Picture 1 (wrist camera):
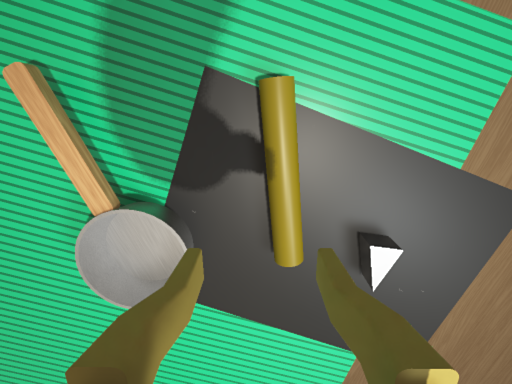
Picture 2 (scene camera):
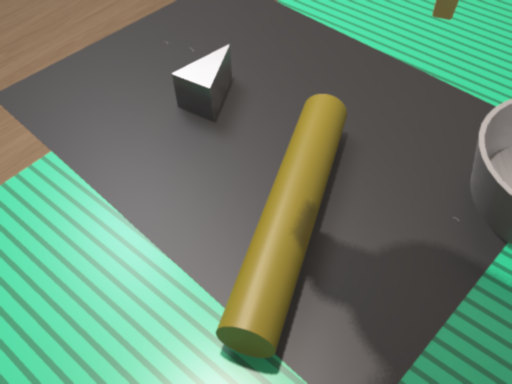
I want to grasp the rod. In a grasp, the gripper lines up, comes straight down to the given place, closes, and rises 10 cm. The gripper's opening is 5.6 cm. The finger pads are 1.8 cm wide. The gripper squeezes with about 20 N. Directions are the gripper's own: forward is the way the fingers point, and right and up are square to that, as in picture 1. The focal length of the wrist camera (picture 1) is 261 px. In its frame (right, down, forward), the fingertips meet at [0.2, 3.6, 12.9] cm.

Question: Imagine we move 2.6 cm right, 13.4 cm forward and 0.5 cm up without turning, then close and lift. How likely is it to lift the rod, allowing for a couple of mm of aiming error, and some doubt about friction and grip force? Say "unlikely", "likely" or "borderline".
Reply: unlikely

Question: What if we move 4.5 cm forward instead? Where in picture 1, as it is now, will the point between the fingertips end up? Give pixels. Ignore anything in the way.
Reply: [259, 225]

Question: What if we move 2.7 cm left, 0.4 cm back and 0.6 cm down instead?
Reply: [204, 280]

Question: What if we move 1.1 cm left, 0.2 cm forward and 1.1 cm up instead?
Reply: [236, 242]
